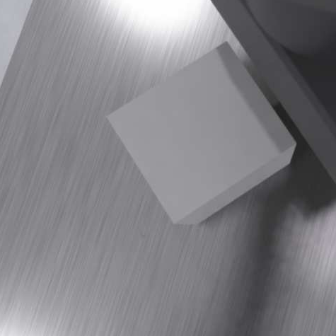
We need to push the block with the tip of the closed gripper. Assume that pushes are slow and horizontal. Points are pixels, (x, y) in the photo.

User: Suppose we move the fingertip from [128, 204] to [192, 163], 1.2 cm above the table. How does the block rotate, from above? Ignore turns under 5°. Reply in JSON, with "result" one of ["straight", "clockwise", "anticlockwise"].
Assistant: {"result": "straight"}
